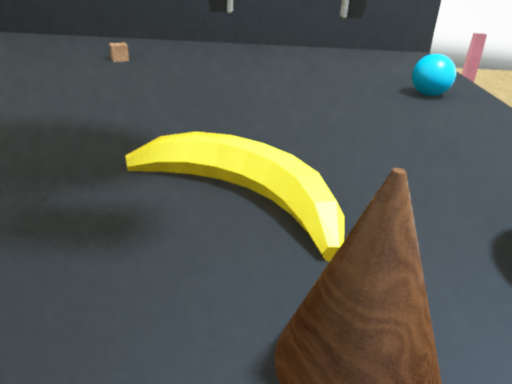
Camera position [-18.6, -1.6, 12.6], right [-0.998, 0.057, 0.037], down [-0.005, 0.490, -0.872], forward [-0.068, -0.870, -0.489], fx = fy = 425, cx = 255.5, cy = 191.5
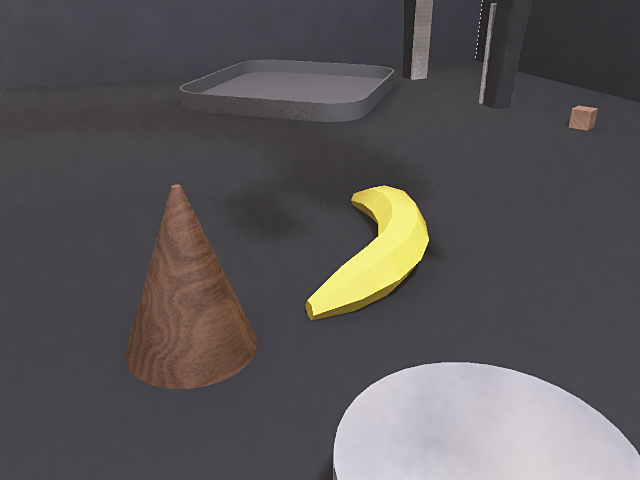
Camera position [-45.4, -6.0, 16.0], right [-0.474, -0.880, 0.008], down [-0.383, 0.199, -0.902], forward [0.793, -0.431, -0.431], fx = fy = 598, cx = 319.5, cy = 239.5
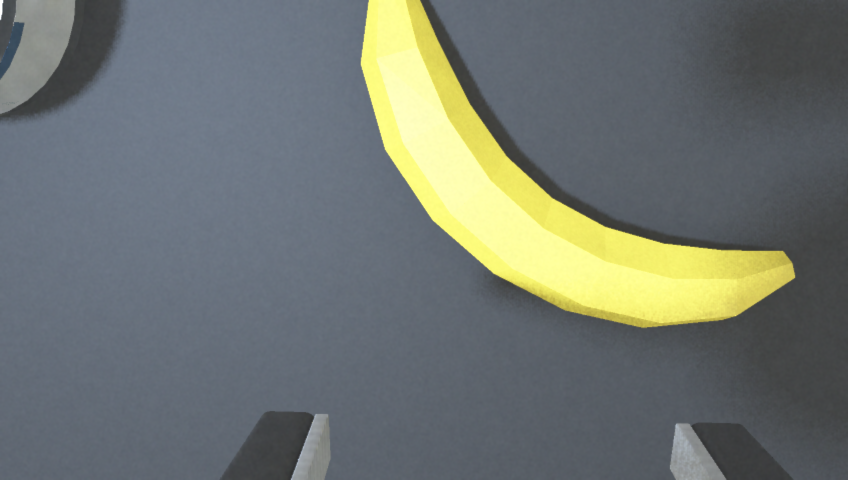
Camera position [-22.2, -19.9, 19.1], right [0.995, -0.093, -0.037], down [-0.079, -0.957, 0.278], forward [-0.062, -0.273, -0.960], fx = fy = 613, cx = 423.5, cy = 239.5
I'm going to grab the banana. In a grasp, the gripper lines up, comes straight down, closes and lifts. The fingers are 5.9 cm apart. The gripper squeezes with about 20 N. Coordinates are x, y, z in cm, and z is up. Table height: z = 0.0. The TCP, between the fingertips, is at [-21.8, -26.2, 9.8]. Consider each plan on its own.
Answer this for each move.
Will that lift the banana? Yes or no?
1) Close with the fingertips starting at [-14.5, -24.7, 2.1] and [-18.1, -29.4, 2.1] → No
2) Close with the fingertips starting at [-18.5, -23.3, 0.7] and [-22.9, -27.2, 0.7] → Yes
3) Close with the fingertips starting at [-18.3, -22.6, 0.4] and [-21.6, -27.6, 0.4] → Yes
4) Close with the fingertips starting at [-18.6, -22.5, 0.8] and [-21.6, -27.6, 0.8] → Yes
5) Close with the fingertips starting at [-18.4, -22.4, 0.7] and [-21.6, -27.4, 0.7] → Yes
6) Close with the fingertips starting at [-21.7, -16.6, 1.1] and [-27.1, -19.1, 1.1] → No
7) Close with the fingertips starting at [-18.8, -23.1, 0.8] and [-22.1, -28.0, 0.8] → Yes
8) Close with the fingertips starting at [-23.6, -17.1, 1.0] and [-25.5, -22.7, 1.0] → No
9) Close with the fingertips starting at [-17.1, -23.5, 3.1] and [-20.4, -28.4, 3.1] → No
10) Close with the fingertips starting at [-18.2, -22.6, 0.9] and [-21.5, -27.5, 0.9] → Yes
